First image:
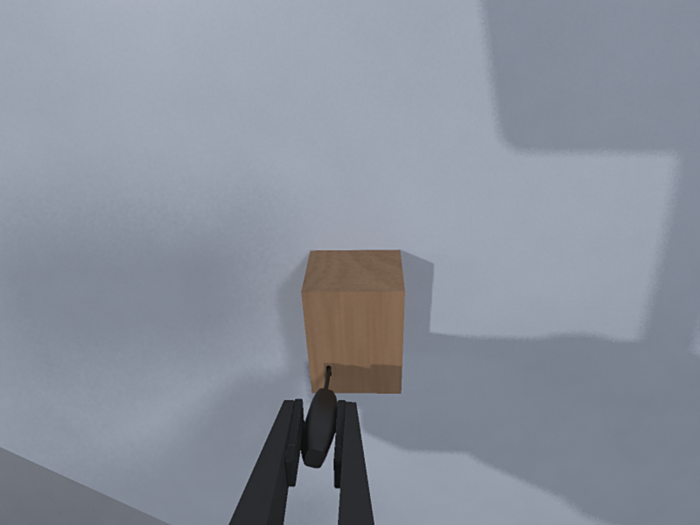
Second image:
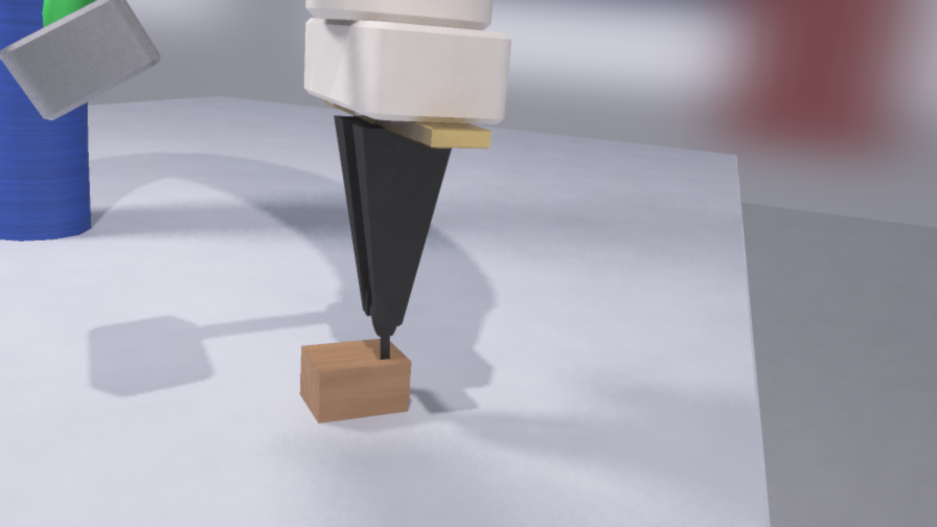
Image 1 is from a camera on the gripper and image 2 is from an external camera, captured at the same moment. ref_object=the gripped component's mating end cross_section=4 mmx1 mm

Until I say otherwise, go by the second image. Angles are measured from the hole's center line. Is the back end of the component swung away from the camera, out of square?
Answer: No
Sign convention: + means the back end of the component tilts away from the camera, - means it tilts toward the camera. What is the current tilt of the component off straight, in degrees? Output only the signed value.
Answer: -3
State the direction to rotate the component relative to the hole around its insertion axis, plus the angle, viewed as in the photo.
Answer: counterclockwise, 18°
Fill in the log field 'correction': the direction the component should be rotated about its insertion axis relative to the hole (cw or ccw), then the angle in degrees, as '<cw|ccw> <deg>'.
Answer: ccw 18
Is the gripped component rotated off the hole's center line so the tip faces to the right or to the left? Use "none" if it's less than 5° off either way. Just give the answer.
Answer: none
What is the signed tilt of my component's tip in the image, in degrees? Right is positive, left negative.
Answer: 3°
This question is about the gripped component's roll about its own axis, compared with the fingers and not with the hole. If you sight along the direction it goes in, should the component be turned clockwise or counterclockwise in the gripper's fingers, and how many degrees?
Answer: Counterclockwise, 16 degrees
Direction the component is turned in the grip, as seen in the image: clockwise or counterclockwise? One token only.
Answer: clockwise
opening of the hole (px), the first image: [328, 371]
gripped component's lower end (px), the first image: [328, 371]
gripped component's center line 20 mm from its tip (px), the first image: [320, 422]
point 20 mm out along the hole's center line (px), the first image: [323, 425]
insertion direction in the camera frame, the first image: [0.04, -0.52, 0.85]
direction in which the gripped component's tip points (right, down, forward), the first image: [0.07, -0.46, 0.88]
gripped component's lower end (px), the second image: [384, 358]
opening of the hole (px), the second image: [384, 358]
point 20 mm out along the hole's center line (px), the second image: [387, 312]
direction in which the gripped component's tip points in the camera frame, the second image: [-0.03, 0.94, 0.33]
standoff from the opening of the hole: 0.3 mm
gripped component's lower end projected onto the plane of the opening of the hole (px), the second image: [384, 358]
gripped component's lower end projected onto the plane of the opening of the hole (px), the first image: [328, 371]
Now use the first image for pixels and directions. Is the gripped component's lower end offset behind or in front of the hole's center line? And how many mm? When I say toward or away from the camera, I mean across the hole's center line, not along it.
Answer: 0.0 mm
